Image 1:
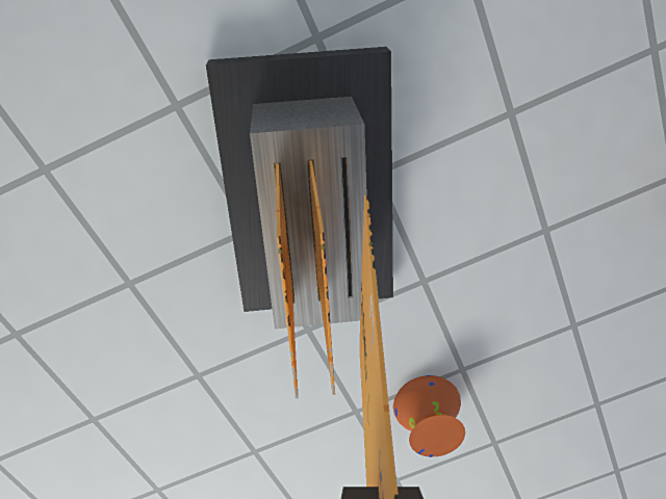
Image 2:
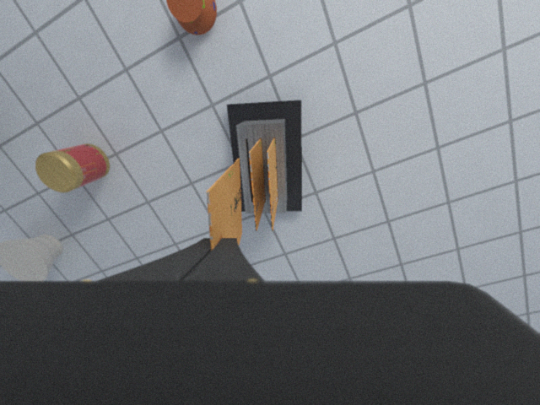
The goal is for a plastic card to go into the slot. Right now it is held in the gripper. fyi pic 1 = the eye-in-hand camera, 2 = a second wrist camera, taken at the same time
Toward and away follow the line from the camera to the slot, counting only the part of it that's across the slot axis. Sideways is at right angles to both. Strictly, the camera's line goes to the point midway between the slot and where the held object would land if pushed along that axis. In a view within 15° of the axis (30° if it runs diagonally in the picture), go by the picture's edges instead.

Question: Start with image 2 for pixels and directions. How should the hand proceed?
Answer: Tilt the plastic card's rear end 7 degrees farther from the camera, pivoting on its tip. Turn it 3 degrees counterclockwise, as seen from its rear end. Shift the plastic card 3.1 mm left and 5.1 mm closer to the camera. Then guide it straight in.
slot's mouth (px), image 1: (347, 232)
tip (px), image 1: (363, 278)
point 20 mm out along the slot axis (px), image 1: (354, 260)
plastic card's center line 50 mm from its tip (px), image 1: (373, 418)
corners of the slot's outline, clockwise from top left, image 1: (341, 161), (346, 160), (352, 295), (348, 295)
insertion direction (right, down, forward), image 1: [-0.09, -0.47, 0.88]
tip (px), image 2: (240, 197)
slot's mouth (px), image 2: (249, 172)
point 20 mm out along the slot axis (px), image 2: (245, 179)
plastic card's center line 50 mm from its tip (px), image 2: (228, 225)
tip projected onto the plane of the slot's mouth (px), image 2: (250, 179)
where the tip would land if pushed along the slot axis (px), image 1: (347, 216)
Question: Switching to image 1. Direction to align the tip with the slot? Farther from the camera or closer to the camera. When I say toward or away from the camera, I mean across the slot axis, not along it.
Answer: farther
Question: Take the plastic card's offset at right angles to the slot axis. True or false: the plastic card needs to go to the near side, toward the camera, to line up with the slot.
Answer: False
